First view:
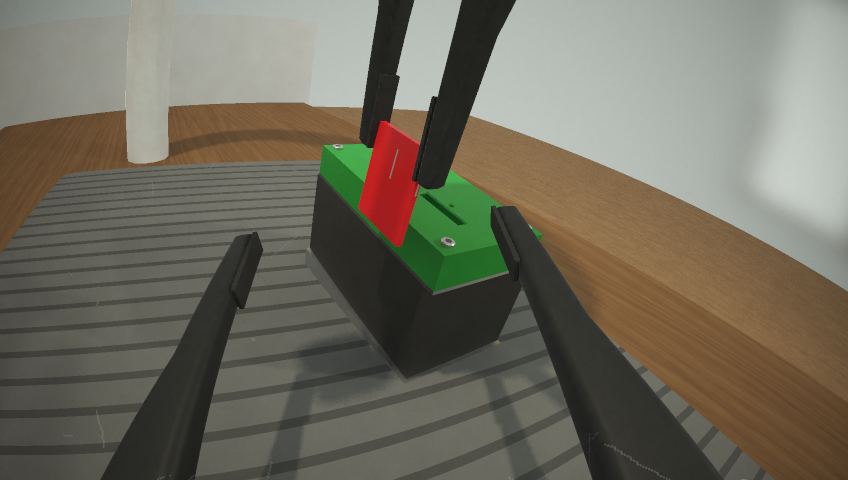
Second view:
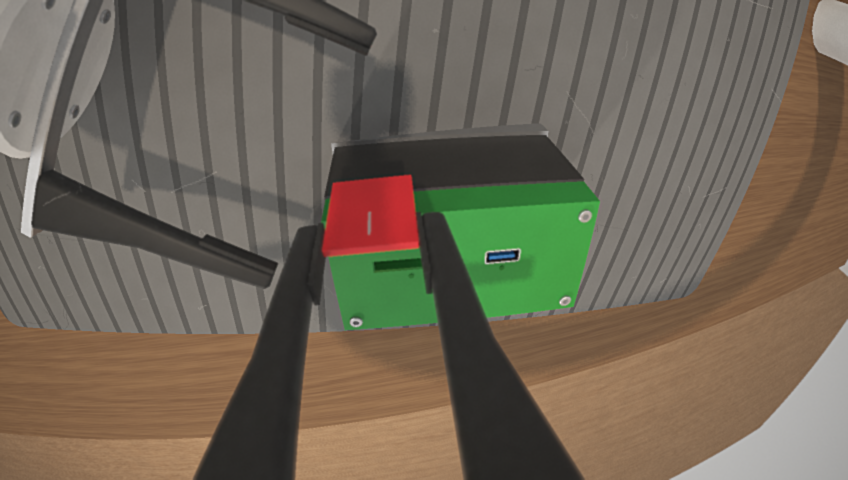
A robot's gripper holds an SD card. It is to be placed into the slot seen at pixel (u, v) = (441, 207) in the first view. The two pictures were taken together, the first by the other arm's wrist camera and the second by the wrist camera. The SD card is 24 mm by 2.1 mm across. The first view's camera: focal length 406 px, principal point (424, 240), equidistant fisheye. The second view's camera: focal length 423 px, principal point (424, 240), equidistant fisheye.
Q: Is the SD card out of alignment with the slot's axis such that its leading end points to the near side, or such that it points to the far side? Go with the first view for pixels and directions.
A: near side
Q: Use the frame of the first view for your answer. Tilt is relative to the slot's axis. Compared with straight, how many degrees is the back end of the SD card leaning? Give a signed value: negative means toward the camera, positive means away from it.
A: +2°
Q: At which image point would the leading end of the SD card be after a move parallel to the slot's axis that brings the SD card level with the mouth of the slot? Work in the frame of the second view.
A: (372, 178)
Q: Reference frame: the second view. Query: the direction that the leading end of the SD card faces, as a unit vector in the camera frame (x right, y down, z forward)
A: [-0.08, -0.64, 0.77]
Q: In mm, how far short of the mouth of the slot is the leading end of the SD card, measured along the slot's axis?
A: 2 mm
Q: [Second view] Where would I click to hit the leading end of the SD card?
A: (372, 181)
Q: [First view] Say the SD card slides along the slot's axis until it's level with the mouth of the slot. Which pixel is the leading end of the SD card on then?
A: (377, 232)
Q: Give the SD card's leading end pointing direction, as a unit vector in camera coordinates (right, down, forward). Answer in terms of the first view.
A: [-0.28, 0.84, 0.47]
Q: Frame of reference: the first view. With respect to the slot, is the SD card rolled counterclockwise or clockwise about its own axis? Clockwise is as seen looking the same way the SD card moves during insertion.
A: counterclockwise
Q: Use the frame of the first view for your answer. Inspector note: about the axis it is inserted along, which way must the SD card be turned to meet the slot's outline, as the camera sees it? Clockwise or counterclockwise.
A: clockwise
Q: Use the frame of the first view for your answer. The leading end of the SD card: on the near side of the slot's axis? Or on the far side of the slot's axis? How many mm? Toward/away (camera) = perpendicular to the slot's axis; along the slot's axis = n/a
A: near side, 31 mm
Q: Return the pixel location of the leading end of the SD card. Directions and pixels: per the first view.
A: (378, 226)
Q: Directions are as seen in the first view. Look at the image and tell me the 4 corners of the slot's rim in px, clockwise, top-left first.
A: (418, 192), (426, 192), (466, 223), (458, 224)
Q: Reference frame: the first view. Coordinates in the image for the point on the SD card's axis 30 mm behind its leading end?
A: (402, 140)
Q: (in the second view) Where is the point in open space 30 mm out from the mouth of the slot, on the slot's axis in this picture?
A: (417, 326)
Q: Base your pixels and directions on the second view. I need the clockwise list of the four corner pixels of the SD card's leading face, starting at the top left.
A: (333, 182), (411, 174), (411, 180), (334, 188)
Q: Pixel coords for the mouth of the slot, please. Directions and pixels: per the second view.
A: (410, 264)
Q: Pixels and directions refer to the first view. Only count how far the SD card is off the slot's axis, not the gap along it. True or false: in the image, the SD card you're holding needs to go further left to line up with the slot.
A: False
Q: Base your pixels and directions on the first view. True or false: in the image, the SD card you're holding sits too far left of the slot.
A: True
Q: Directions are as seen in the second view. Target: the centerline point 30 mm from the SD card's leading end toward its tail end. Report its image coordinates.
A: (370, 244)
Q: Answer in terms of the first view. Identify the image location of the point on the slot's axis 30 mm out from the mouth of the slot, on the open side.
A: (461, 136)
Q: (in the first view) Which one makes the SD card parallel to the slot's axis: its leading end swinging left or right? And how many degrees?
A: right, 3°
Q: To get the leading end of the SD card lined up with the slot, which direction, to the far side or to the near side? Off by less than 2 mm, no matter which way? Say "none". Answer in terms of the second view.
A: far side
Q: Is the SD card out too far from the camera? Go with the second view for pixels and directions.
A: No
